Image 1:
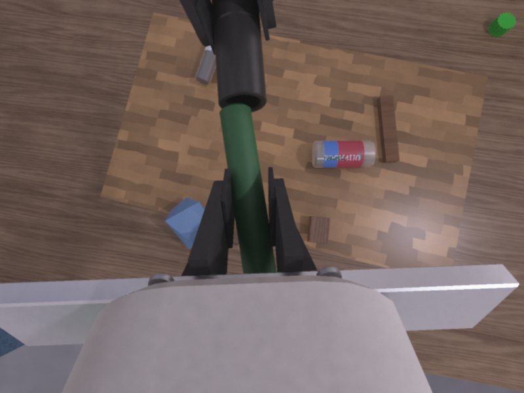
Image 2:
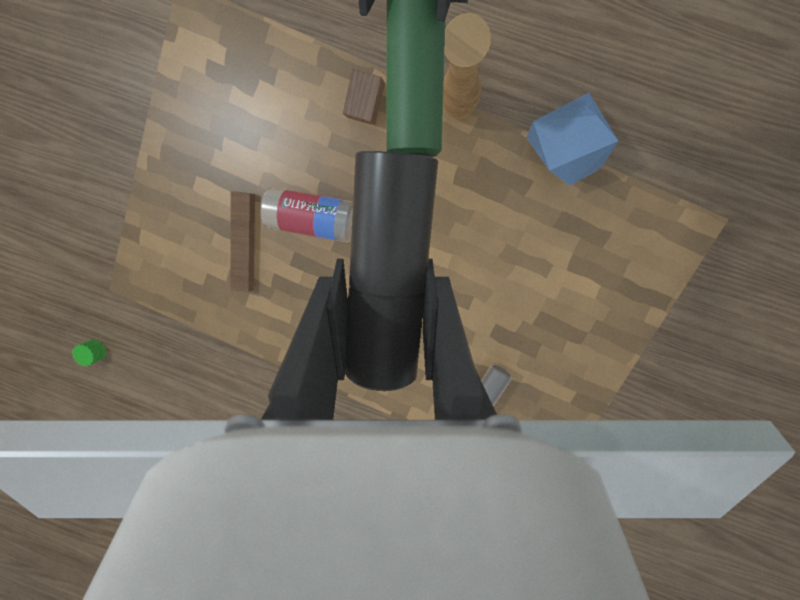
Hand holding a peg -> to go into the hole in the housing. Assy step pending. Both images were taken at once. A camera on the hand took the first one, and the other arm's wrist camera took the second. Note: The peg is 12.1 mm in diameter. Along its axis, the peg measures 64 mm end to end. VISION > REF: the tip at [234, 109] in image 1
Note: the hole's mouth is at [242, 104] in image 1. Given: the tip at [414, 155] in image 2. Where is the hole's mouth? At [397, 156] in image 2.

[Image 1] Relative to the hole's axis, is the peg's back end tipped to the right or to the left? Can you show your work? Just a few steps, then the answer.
Tip at [234, 109]
50 mm back along its center line: [254, 239]
If it were straight, that would be at [244, 240]
The difference has a component of 10.7 px to the right
At about 2.74 px/mm, that's 10.7 / 2.74 = 3.9 mm
Its back end leans asin(3.9 / 50) = 4° that way, so its tip points to the left
Answer: right

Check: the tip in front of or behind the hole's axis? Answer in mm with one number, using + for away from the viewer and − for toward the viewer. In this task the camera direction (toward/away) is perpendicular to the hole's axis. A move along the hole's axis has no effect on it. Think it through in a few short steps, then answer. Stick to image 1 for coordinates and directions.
Image 1: tip at [234, 109], hole at [242, 104]
Image 2: tip at [414, 155], hole at [397, 156]
Let g be the gap along the axis, d the offset away from image 1's camera, and s the offset to the right in image 1
s ≈ -3.2 mm
In image 1 it looks 1.7 mm out along the axis: 0.9 g + 0.43 d + 0.01 s = 1.7
In image 2 it looks 0.4 mm out along the axis: 1.0 g - 0.08 d - 0.02 s = 0.4
Solving: g = 0.6 mm, d = 2.8 mm
Answer: +2.8

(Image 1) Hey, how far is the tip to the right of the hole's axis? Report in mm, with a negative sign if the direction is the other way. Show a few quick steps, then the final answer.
Tip at [234, 109], hole at [242, 104]
Gap along the axis ≈ 0.5 mm
Pushed straight in, it lands at [234, 107]
Its miss has a component of 8.3 px to the left
Scale that way ≈ 2.65 px/mm
Offset = 8.3 / 2.65 = 3.1 mm
Answer: -3.1

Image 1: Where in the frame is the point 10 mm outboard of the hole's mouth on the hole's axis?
[244, 129]

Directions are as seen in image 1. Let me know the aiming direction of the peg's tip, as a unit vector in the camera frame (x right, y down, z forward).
[-0.16, -0.98, 0.09]

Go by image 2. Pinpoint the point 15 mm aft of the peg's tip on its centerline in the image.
[415, 81]

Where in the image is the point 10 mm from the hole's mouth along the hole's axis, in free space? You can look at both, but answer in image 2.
[400, 105]

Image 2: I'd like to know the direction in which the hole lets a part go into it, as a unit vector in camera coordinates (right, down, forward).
[-0.08, 0.96, 0.26]

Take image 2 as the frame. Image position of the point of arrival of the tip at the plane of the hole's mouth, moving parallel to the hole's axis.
[413, 158]
